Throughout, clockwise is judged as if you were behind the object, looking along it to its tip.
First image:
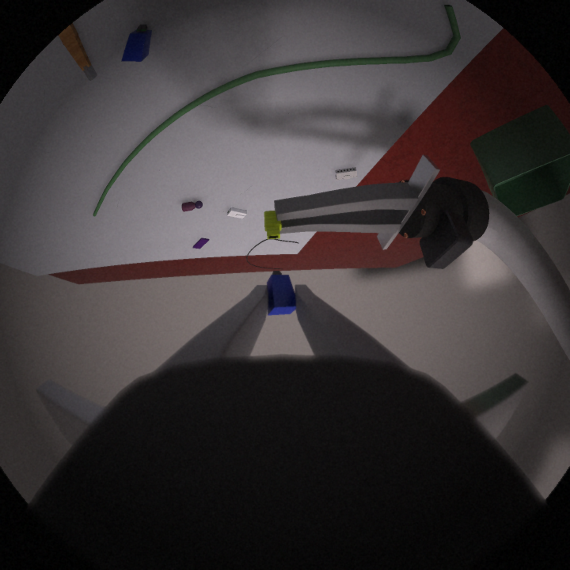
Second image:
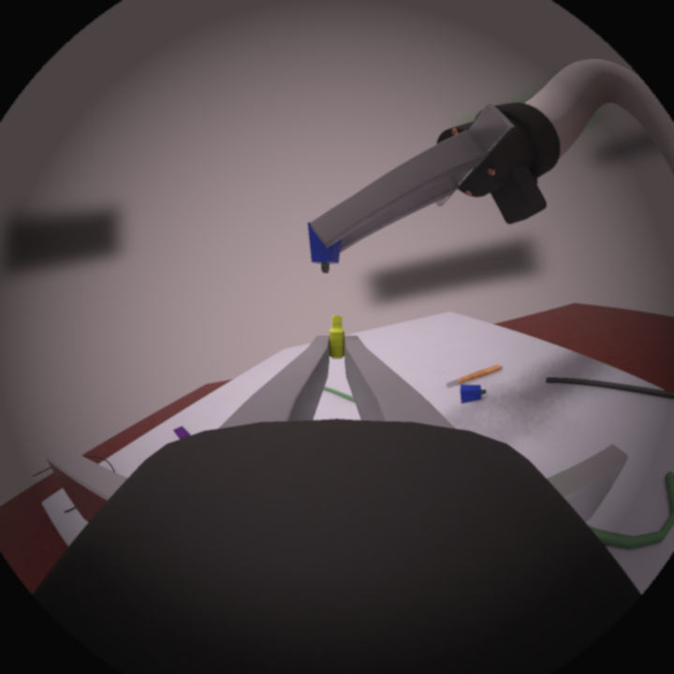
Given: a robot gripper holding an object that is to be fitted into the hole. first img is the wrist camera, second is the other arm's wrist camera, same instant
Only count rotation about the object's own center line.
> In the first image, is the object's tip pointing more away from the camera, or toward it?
Away

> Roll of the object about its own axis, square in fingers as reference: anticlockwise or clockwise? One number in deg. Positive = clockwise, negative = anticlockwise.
19
